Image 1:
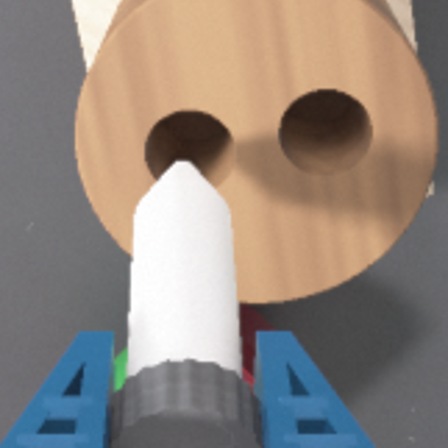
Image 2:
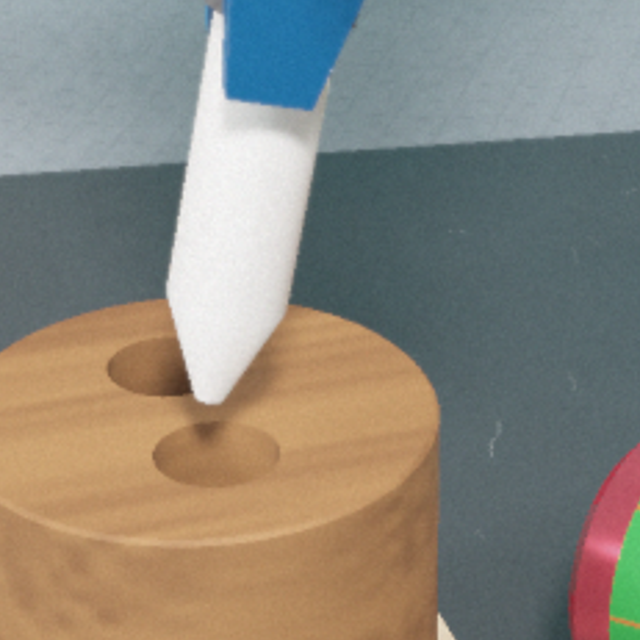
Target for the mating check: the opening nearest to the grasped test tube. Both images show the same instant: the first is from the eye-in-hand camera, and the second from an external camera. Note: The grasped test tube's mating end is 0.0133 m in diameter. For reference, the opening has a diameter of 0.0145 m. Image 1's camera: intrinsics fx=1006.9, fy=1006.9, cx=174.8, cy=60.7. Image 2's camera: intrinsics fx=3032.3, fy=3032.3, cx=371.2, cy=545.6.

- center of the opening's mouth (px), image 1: (190, 152)
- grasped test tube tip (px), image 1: (182, 169)
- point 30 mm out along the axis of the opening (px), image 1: (179, 244)
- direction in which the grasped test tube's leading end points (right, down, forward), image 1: [0.00, -0.49, 0.87]
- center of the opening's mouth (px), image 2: (216, 454)
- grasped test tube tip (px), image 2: (209, 396)
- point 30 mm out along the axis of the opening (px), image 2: (207, 215)
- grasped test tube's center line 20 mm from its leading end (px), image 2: (238, 232)
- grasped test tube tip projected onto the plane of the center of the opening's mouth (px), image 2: (211, 458)
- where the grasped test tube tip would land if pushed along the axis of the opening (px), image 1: (185, 149)
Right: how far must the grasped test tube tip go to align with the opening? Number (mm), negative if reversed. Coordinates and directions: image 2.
0.5
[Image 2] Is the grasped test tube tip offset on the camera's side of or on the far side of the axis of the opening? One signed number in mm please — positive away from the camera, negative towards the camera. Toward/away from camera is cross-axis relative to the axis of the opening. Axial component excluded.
-0.8
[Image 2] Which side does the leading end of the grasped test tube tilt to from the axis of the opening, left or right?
left
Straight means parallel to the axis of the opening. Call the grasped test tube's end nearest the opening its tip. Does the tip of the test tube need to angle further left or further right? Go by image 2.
Further right
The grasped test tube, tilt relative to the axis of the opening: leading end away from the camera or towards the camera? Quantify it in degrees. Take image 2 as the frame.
4° towards
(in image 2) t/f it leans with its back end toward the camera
false
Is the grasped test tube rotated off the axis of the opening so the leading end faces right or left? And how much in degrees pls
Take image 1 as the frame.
4° left
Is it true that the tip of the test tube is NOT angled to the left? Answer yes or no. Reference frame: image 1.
no
